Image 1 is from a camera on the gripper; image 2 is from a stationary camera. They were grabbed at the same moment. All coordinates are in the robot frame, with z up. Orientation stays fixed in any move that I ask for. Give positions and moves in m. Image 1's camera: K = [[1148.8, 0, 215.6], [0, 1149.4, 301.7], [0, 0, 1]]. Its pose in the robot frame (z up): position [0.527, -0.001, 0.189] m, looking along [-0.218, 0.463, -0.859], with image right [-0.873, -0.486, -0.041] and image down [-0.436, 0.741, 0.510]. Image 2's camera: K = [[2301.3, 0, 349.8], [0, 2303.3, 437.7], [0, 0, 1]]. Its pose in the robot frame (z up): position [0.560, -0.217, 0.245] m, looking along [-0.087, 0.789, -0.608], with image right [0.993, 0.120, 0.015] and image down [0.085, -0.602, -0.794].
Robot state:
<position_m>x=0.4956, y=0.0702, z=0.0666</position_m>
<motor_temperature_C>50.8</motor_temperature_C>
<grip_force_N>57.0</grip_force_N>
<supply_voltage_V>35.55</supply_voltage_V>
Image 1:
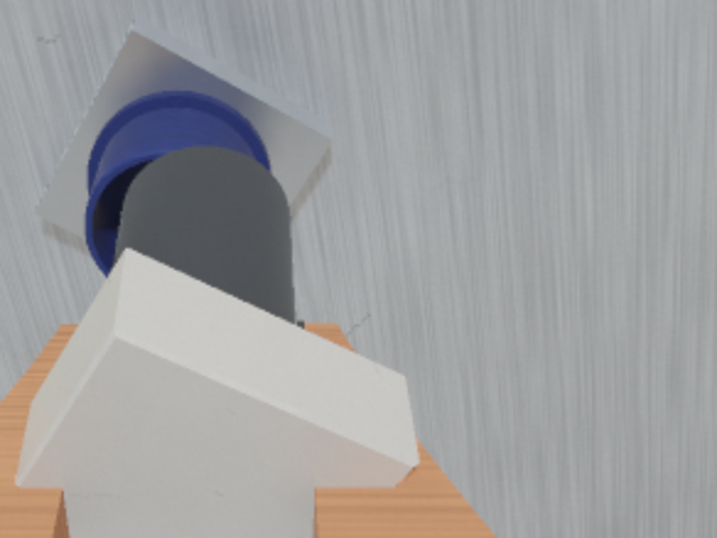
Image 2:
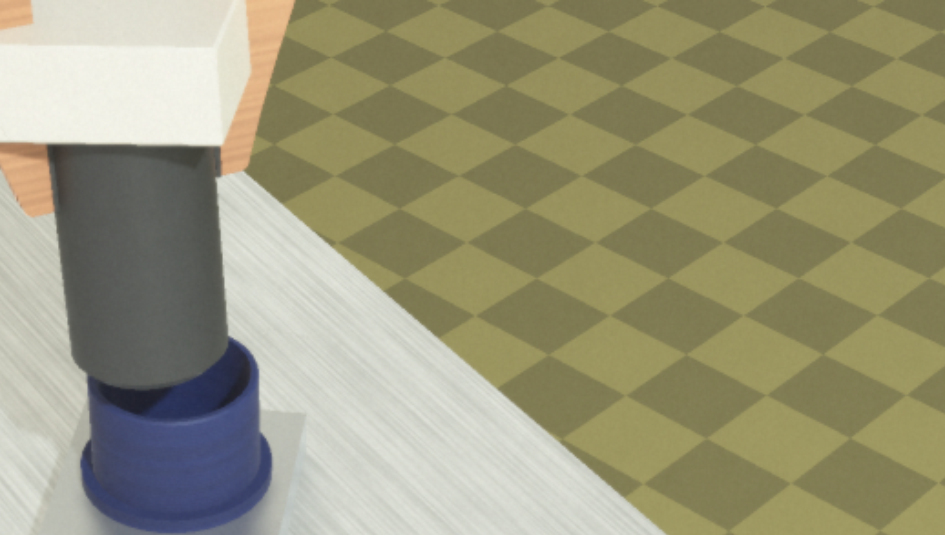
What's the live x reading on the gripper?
0.4956
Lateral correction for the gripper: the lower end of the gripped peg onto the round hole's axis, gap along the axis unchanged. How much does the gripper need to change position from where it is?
x=0.0011, y=0.0106, z=0.0000
